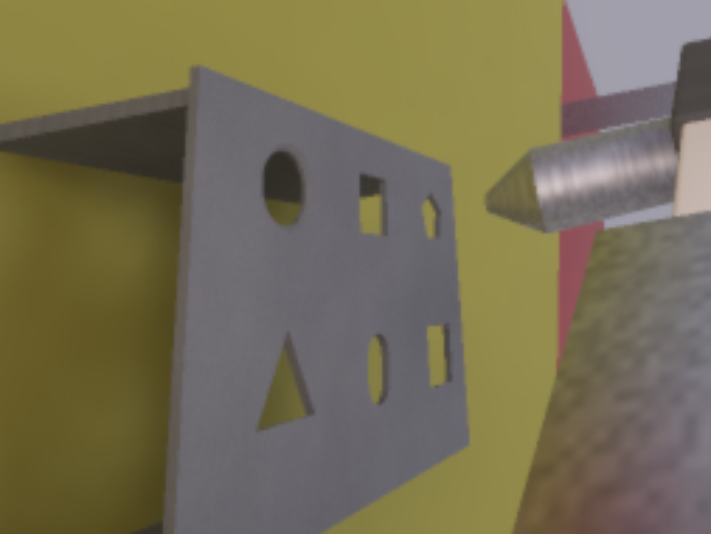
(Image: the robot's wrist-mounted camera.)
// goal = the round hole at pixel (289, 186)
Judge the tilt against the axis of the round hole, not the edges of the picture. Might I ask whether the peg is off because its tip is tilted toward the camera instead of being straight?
Yes

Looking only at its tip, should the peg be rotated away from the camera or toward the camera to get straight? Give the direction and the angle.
Away from the camera, 11°

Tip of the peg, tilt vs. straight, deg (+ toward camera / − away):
11°

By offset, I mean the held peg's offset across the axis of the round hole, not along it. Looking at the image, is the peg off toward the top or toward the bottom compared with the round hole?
It's off toward the bottom of the image.

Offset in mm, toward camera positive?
21.6 mm

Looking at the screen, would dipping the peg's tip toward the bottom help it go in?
No

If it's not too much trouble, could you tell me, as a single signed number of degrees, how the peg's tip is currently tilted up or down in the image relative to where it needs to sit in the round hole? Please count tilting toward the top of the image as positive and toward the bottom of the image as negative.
-2°
